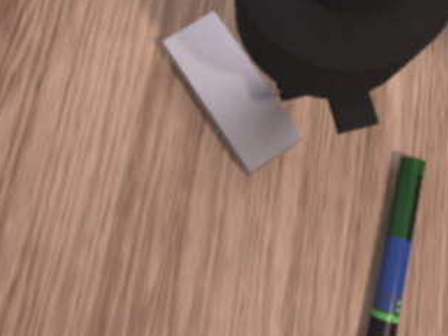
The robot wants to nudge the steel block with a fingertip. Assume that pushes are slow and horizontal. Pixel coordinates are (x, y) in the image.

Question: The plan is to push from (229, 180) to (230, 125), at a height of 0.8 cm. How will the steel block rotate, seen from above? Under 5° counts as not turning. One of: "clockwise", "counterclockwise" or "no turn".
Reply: counterclockwise
